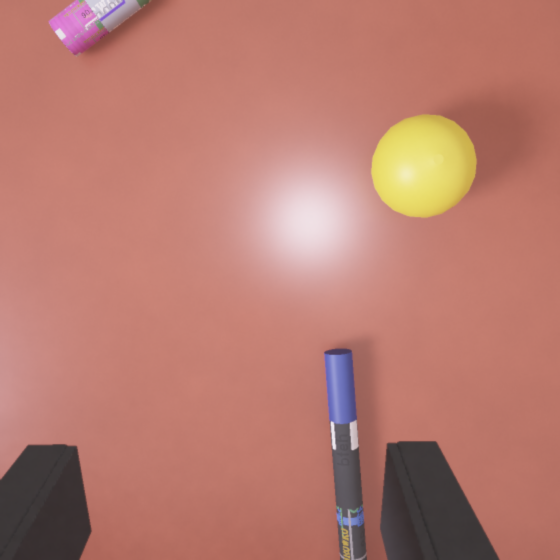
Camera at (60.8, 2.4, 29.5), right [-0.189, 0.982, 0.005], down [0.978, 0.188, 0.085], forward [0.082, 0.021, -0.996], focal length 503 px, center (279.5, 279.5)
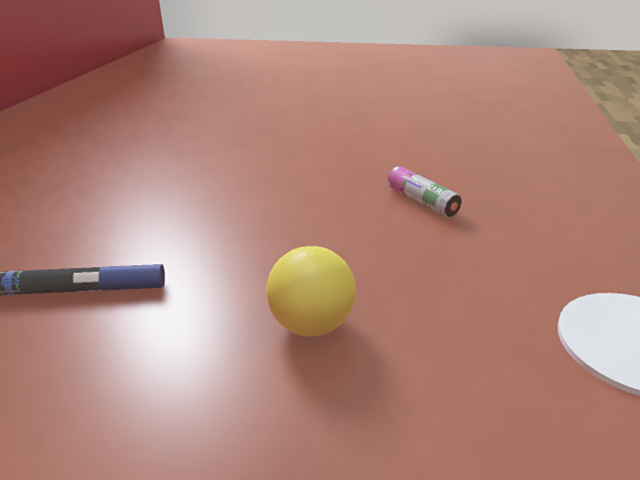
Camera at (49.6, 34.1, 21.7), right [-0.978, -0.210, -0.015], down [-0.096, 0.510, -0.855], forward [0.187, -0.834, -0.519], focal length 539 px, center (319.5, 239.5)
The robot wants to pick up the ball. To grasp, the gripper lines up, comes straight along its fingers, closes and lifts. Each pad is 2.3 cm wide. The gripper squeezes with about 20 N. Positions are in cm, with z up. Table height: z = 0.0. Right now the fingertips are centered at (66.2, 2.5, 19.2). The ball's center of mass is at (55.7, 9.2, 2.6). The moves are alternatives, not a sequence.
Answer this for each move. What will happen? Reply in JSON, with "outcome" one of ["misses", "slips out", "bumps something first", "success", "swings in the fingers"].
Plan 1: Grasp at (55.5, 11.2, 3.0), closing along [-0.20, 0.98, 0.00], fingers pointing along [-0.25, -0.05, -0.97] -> {"outcome": "bumps something first"}
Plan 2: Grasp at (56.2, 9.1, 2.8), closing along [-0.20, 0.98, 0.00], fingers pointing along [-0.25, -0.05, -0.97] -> {"outcome": "success"}
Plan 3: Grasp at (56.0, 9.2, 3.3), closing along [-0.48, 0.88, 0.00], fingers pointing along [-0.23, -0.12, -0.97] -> {"outcome": "success"}
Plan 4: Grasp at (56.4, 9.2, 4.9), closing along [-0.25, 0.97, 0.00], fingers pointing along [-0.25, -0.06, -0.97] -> {"outcome": "slips out"}
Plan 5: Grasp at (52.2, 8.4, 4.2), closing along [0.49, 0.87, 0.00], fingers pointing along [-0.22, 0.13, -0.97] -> {"outcome": "bumps something first"}
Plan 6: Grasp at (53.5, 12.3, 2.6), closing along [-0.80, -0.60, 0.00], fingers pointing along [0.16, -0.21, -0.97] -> {"outcome": "misses"}
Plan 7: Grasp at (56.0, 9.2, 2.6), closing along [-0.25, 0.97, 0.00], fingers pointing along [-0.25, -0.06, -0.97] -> {"outcome": "success"}
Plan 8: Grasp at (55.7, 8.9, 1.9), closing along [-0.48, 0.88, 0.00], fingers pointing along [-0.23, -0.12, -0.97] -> {"outcome": "success"}
